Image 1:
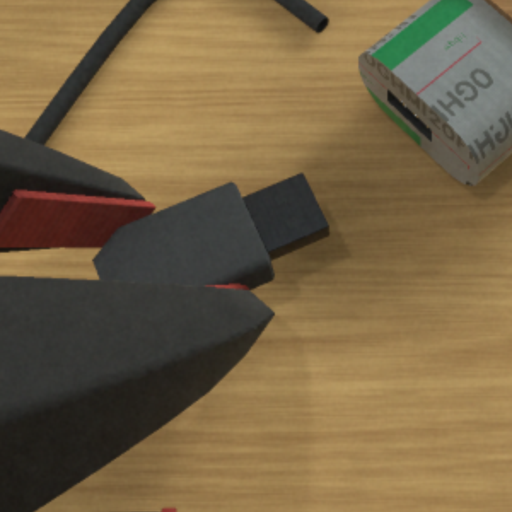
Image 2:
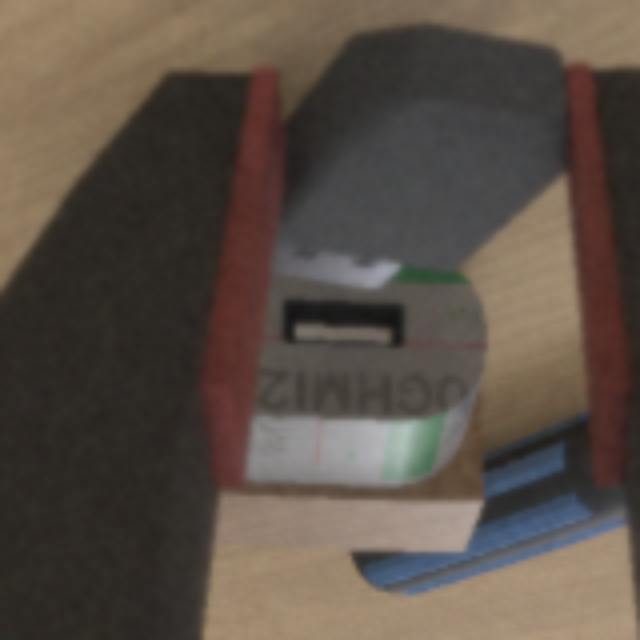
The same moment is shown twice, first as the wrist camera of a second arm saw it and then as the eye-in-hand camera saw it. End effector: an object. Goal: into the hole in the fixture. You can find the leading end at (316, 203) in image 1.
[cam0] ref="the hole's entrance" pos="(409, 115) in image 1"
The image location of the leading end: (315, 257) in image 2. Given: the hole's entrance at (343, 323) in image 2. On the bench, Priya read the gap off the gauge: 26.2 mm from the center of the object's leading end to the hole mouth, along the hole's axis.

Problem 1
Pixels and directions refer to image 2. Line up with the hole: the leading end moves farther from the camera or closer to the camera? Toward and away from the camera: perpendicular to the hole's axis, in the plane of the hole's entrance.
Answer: Farther

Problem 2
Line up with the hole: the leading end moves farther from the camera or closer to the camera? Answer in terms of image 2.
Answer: Farther

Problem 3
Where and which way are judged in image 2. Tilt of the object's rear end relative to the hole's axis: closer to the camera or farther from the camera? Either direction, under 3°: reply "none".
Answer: none

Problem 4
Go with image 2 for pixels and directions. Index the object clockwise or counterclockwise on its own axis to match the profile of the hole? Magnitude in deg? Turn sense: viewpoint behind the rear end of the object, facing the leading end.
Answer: 0°

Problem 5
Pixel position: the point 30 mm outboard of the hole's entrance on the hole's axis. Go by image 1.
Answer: (290, 212)

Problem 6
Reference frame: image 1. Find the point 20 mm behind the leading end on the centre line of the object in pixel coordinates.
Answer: (213, 247)

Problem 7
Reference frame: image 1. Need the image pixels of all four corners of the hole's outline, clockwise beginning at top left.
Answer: (387, 88), (431, 130), (431, 142), (387, 101)

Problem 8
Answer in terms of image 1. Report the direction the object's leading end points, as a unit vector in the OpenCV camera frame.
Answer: [0.90, -0.38, 0.21]

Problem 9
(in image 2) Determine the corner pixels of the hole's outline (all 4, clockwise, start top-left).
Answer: (283, 298), (405, 302), (405, 347), (281, 342)

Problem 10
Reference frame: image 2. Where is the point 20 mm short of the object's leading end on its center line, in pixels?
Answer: (394, 174)

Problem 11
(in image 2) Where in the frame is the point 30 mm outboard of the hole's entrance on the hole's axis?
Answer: (356, 200)

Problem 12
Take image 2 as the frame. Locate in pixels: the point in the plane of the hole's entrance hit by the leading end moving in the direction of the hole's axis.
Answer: (308, 357)

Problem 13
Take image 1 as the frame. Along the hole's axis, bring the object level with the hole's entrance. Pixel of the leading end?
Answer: (421, 116)

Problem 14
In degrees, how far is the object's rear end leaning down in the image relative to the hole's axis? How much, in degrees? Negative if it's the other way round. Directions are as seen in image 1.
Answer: -17

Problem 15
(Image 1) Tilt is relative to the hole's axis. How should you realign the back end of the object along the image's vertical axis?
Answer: Tilt it down
